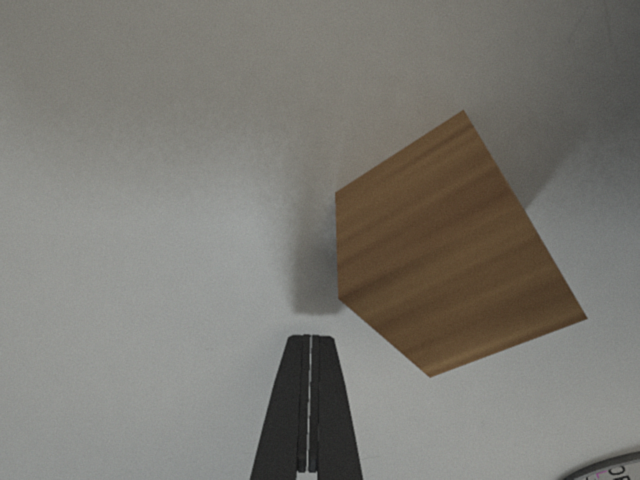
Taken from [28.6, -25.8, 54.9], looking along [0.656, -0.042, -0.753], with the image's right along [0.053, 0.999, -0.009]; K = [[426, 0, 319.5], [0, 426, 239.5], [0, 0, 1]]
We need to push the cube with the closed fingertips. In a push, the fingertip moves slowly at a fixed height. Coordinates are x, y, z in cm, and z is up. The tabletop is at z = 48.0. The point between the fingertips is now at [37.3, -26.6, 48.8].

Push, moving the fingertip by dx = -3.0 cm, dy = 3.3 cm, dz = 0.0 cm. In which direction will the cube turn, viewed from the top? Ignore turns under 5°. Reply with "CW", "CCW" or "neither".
CCW

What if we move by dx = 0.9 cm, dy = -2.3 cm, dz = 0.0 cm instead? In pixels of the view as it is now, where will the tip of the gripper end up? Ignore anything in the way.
[225, 364]

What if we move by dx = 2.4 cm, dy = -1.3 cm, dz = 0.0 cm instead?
[272, 393]

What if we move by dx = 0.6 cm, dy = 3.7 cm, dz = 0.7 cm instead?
[469, 377]

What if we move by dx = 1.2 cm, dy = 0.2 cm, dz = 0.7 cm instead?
[319, 394]

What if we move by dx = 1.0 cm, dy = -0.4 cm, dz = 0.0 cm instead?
[299, 366]
